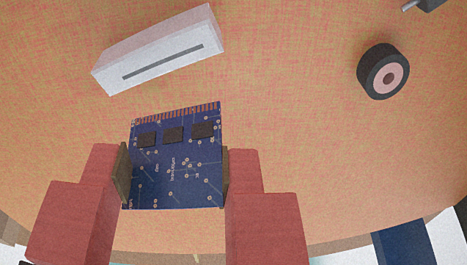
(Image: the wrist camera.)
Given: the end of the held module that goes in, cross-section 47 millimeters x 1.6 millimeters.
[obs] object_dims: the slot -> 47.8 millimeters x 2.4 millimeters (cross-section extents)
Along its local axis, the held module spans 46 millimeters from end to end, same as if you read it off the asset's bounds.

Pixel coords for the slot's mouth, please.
(160, 62)
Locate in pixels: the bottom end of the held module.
(173, 111)
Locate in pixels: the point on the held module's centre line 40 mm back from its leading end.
(168, 194)
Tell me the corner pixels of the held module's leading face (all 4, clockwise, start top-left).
(132, 118), (218, 100), (219, 102), (134, 120)
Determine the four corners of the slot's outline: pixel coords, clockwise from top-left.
(121, 77), (202, 43), (204, 47), (124, 80)
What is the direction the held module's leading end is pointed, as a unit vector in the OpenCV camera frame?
[0.01, -0.89, 0.46]
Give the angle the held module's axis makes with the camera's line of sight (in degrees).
59.0 deg
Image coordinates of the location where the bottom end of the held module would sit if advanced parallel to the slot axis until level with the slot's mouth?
(176, 84)
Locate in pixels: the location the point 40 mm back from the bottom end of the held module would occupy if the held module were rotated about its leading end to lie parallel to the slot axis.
(164, 184)
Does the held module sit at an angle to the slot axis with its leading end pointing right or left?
Left
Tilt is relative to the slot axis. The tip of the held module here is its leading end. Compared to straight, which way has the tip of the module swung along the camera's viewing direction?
Toward the camera
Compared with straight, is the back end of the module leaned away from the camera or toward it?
Away from the camera
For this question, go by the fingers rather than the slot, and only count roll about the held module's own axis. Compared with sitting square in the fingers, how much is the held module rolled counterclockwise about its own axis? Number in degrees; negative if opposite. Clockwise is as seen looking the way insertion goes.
22.1
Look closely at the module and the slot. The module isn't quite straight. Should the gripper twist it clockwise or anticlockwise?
anticlockwise
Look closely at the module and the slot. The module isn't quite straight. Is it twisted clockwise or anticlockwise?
clockwise
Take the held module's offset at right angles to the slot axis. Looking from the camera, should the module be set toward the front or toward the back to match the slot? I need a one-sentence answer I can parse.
It should be set toward the front.
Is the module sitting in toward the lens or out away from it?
out
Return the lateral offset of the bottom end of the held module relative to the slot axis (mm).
15.9 mm
